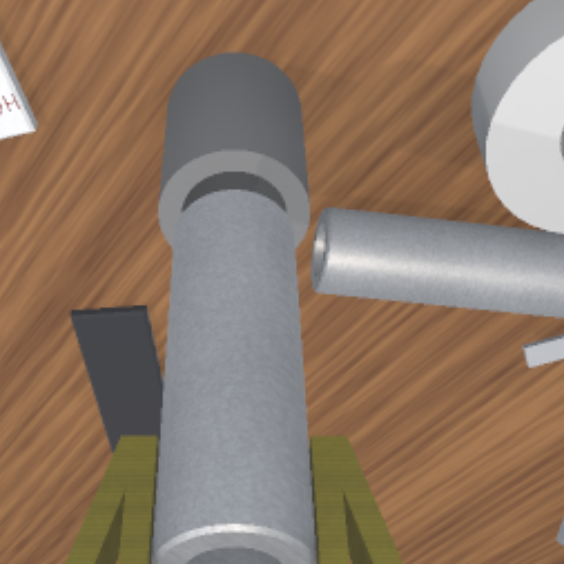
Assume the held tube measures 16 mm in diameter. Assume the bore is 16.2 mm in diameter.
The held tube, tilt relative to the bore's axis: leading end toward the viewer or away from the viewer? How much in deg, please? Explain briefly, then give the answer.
If it were straight, the held tube would be seen about 38° from end-on
It's seen about 38° from end-on
Its back end leans 38 - 38 = 0°
=> 0°

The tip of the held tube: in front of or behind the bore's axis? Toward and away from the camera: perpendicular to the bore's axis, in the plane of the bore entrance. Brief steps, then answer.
Leading end at (234, 240), bore at (234, 216)
Gap along the axis ≈ 18.4 mm
Pushed straight in, it lands at (234, 160)
Its miss has a component of 55.6 px toward the viewer
Scale that way ≈ 5.61 px/mm
Offset = 55.6 / 5.61 = 9.9 mm
=> In front

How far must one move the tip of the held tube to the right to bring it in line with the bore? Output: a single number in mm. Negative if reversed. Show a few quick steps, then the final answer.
Leading end at (234, 240), bore at (234, 216)
Gap along the axis ≈ 18.4 mm
Pushed straight in, it lands at (234, 160)
Its miss has a component of 0.3 px to the left
Scale that way ≈ 6.69 px/mm
Offset = 0.3 / 6.69 = 0.0 mm
=> 0.0

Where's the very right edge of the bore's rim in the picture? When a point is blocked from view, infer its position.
(286, 216)

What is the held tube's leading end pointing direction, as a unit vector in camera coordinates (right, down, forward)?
[0.00, -0.75, 0.66]

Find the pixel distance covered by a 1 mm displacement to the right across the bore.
6.5

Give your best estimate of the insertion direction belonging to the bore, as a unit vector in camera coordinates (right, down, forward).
[0.00, -0.75, 0.66]

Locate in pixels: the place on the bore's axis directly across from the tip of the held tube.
(234, 296)

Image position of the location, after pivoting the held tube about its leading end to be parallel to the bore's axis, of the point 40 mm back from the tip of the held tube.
(234, 483)
